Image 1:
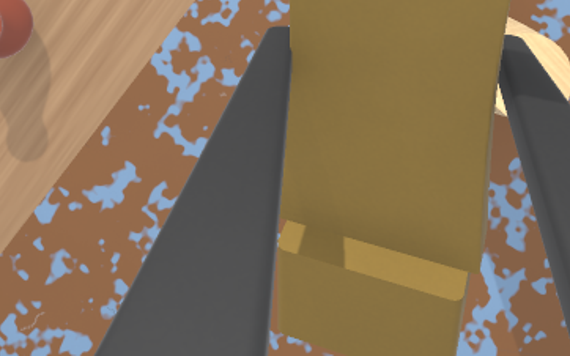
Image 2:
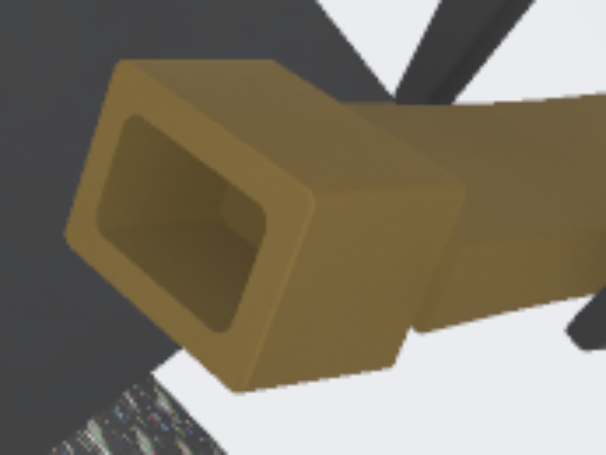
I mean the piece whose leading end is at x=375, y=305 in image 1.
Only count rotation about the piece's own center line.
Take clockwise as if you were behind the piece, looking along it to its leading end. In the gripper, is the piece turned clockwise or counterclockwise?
clockwise
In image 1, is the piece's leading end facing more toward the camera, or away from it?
away
